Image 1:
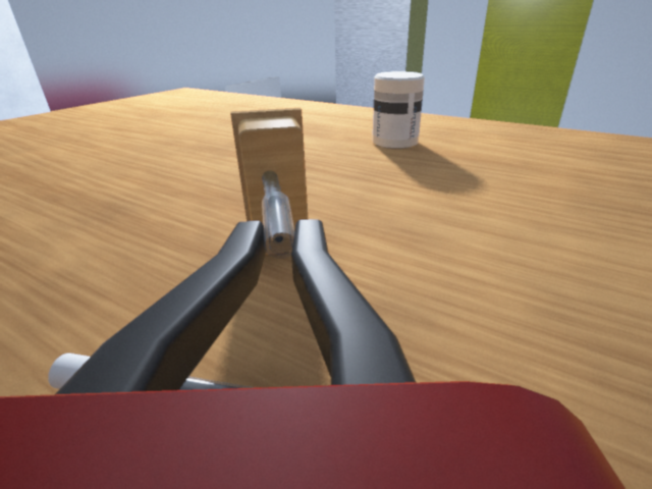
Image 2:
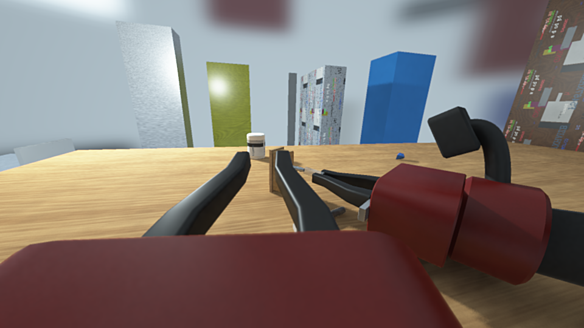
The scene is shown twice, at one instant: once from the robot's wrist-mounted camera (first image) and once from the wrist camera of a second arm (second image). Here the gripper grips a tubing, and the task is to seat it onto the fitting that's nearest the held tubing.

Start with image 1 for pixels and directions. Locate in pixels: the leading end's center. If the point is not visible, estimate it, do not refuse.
[275, 203]
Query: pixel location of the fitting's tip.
[275, 202]
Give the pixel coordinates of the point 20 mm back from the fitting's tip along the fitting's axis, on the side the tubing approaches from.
[280, 224]
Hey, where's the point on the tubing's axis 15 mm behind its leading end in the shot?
[278, 223]
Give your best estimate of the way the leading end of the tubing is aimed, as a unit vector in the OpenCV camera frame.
[-0.19, -0.57, 0.80]
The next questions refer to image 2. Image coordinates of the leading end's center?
[304, 170]
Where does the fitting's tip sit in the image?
[304, 170]
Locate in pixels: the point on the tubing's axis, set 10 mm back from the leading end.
[311, 172]
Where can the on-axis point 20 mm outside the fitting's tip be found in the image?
[316, 173]
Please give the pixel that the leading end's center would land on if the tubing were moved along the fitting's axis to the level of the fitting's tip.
[304, 170]
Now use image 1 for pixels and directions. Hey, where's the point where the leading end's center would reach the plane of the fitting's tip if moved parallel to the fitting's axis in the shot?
[275, 201]
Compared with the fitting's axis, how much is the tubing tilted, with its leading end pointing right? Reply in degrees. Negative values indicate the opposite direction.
2
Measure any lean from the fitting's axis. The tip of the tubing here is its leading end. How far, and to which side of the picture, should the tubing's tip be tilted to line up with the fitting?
2° to the left
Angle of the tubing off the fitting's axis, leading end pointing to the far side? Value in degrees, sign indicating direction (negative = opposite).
-4
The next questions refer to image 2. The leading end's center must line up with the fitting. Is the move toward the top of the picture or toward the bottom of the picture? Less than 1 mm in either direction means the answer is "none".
none
